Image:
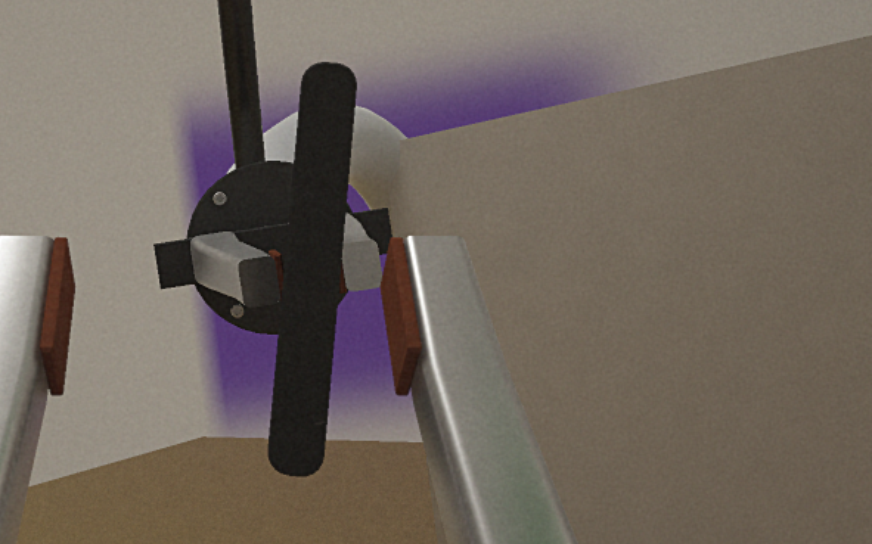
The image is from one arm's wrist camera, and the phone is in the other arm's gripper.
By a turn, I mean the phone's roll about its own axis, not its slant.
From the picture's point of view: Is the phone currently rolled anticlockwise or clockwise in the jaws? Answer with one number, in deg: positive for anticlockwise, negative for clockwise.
-14.4
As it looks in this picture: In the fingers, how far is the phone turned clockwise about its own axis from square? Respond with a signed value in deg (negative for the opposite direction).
14.4
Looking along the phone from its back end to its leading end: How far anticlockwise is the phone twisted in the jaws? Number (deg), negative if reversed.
14.4
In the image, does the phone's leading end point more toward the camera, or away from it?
Toward
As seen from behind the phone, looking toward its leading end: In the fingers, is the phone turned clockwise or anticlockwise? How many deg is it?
Anticlockwise, 14.4 deg
